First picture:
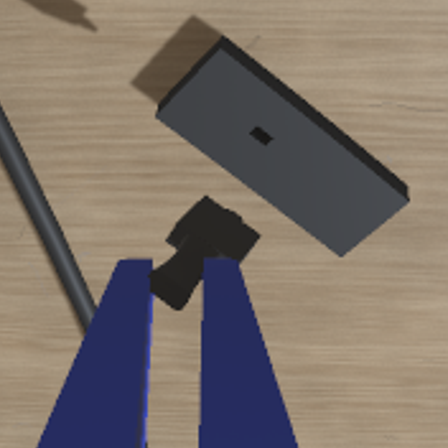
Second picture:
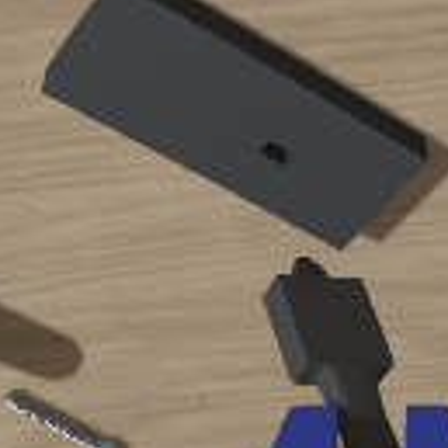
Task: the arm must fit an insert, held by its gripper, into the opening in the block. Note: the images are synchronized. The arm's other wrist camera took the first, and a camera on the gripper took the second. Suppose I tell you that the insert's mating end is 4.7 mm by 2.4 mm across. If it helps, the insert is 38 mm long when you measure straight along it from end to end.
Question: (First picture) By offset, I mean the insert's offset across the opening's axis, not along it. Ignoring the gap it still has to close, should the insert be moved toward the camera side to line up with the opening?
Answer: Yes
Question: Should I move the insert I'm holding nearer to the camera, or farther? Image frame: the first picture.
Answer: I should move it nearer.
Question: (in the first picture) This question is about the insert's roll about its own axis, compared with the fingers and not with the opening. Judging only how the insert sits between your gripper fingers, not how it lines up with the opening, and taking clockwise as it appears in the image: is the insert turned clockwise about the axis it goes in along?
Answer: Yes
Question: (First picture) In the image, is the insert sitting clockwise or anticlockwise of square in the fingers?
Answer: clockwise
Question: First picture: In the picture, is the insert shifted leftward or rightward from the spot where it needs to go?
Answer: It's shifted leftward.
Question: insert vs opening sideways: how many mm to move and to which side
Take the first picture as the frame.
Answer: 3.4 mm, right
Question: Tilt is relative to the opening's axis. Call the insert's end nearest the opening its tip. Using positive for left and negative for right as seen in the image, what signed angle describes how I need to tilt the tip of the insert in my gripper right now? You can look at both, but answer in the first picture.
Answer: 15°
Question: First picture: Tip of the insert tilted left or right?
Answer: Right
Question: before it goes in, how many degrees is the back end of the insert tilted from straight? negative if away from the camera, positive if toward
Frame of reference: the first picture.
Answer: +12°
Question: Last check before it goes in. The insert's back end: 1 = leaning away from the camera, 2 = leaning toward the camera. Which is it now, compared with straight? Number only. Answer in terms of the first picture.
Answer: 2
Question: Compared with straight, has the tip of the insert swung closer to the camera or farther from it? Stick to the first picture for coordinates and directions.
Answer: farther
